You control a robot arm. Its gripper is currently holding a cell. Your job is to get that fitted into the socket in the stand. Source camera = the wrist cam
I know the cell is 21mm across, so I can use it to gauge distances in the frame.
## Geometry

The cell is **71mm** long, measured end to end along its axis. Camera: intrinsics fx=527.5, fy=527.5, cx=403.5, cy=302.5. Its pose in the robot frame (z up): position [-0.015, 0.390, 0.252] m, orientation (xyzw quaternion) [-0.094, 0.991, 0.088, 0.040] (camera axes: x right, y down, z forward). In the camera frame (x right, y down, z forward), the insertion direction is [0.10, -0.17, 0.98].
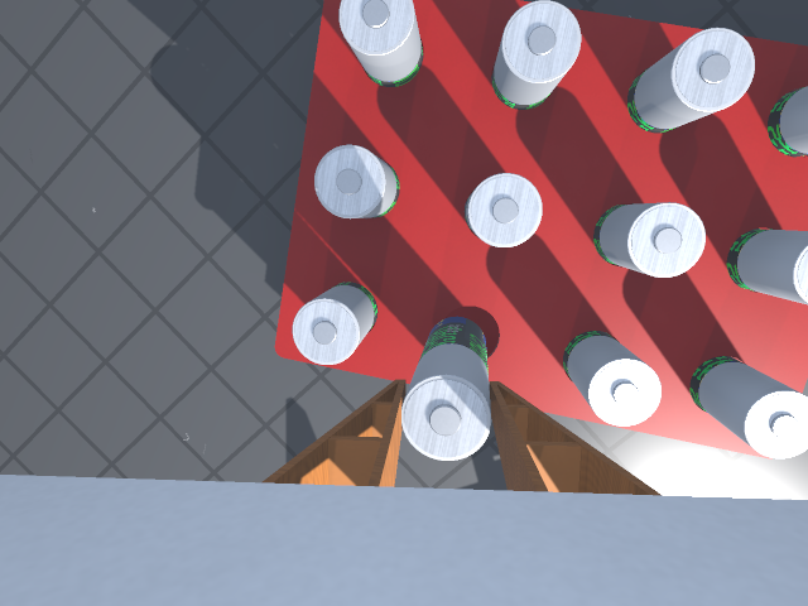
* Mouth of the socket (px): [469, 335]
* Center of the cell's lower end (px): [456, 344]
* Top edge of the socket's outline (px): [470, 305]
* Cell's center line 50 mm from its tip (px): [449, 390]
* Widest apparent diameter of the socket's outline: 60 px
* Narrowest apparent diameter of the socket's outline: 58 px
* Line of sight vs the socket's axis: 13°
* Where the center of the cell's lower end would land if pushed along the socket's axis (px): [456, 342]
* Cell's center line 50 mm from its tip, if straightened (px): [457, 390]
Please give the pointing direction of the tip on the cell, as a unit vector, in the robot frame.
[-0.04, -0.01, -1.00]
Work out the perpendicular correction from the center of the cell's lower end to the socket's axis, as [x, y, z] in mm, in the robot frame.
[-4.1, -3.5, 0.0]
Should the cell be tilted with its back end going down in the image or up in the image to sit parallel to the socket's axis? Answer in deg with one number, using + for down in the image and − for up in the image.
0
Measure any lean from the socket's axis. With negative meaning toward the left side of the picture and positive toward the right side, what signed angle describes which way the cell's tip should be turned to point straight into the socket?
-2°
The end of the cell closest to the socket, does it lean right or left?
It leans right.
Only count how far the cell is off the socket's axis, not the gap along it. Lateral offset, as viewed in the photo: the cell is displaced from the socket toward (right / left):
Left
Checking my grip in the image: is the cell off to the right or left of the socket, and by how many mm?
Left, 4.6 mm
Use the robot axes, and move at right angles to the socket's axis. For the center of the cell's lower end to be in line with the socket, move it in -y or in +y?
-y
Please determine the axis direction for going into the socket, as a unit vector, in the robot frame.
[0.00, 0.00, -1.00]
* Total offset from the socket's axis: 5.3 mm
